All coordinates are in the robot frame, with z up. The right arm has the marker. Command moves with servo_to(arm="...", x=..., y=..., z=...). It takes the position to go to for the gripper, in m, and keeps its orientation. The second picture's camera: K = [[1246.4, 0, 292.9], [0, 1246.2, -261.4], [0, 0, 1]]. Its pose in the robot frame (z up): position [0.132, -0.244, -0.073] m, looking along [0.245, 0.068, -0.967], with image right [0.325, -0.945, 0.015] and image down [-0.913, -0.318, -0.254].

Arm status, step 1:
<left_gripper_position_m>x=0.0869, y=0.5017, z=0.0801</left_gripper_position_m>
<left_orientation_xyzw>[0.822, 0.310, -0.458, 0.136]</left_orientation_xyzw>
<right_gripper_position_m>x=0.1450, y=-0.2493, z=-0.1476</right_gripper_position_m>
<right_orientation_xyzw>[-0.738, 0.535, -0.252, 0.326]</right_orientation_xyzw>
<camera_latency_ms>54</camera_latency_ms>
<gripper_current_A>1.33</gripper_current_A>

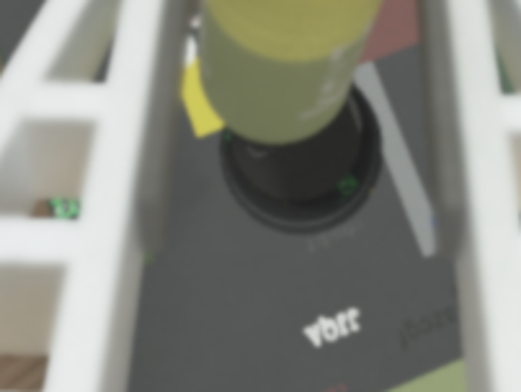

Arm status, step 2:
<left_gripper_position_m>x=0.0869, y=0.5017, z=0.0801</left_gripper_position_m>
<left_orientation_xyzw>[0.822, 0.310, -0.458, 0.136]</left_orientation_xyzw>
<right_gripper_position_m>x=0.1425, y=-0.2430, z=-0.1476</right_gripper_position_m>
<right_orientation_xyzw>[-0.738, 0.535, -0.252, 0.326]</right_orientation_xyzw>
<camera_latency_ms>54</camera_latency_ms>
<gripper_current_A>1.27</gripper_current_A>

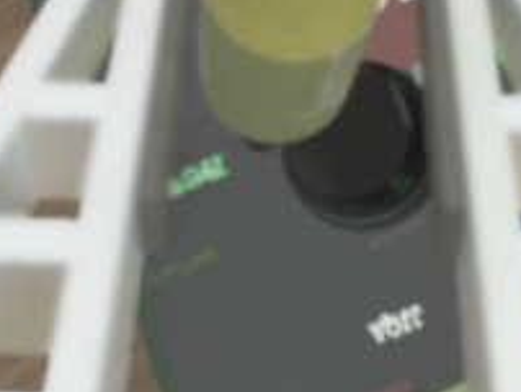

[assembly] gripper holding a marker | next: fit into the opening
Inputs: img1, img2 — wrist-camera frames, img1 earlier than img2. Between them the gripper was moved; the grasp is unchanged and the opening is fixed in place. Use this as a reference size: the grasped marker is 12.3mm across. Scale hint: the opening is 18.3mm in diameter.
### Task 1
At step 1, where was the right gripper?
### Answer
x=0.1450, y=-0.2493, z=-0.1476
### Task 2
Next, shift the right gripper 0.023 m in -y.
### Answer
servo_to(arm="right", x=0.1425, y=-0.2660, z=-0.1476)
